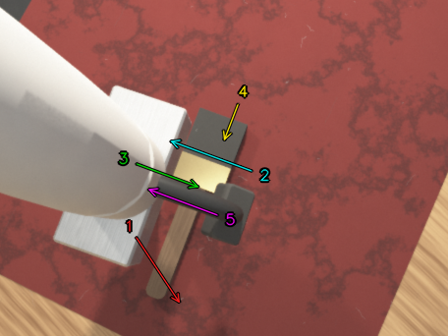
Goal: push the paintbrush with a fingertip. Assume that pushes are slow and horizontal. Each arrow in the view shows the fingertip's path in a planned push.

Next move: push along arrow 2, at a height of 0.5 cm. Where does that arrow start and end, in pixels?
From (251, 170) to (171, 141)

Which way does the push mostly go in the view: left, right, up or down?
left

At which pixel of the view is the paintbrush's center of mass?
(197, 186)

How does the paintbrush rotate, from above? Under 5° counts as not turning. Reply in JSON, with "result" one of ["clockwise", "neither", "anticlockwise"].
{"result": "anticlockwise"}
